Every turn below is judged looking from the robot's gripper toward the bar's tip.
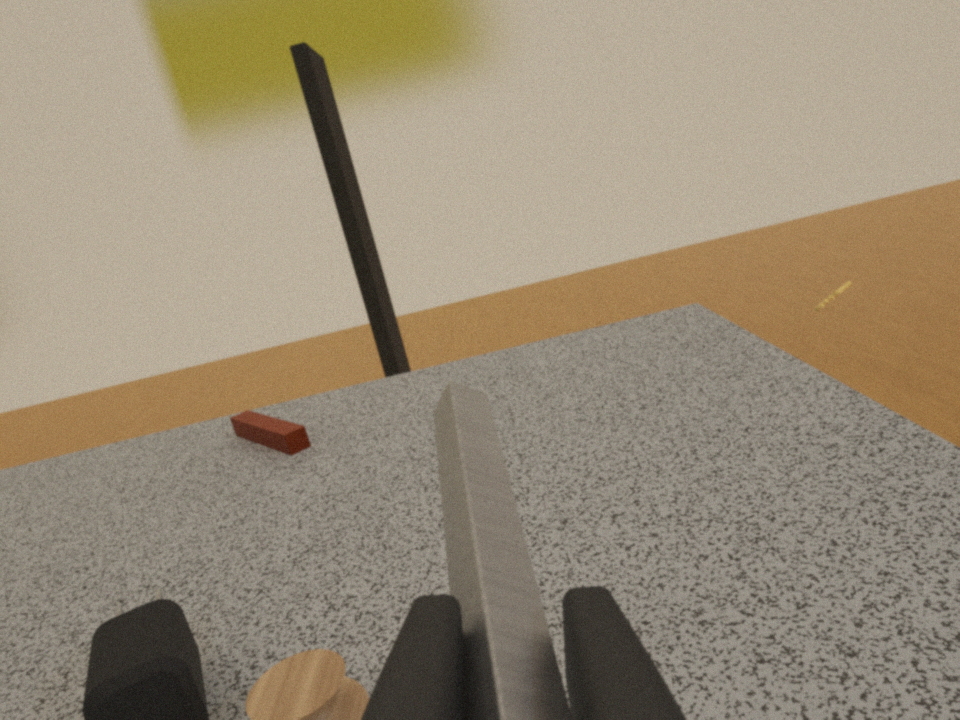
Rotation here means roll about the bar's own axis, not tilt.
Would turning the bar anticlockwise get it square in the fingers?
yes

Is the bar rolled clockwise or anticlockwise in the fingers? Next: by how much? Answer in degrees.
clockwise, 29 deg
